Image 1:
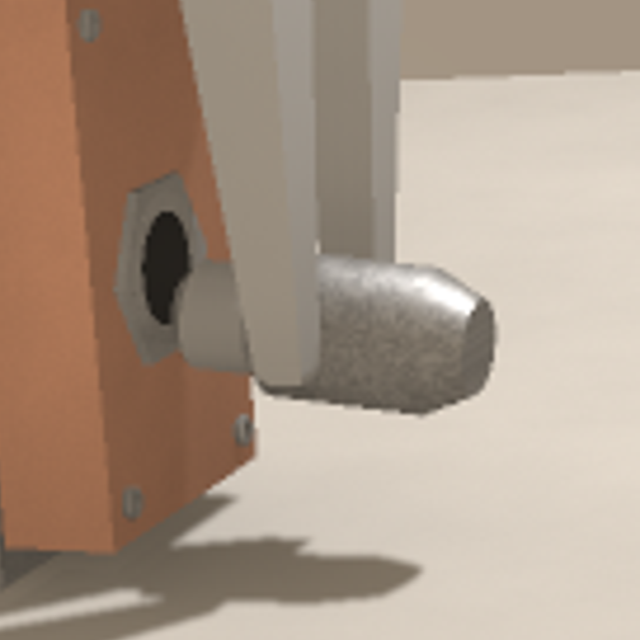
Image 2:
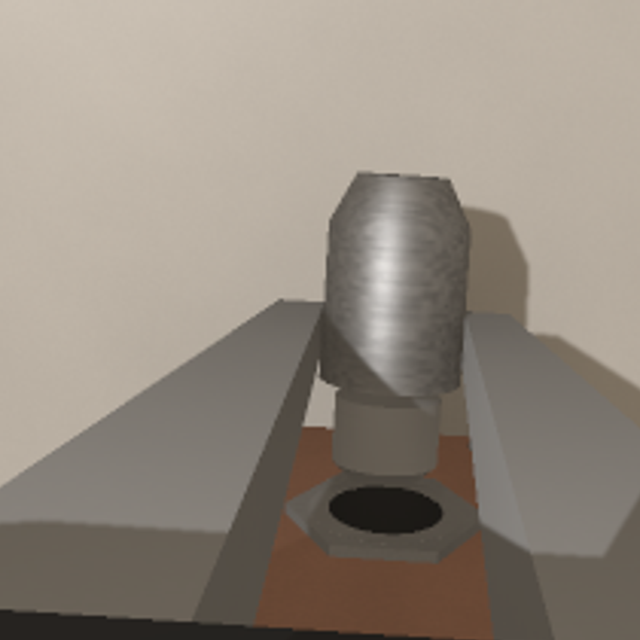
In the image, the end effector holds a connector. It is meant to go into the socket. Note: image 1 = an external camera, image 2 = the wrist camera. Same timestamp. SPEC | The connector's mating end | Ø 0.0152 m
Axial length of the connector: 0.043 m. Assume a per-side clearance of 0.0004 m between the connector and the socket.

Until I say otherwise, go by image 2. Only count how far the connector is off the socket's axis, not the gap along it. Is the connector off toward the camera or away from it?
away

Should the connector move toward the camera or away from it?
toward

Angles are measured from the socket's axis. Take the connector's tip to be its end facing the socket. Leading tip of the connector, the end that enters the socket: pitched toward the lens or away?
Toward the lens

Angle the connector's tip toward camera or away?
away

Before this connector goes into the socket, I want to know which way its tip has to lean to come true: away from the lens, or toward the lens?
Away from the lens

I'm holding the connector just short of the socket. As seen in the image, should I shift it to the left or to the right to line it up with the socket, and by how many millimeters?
To the right, 0.7 mm
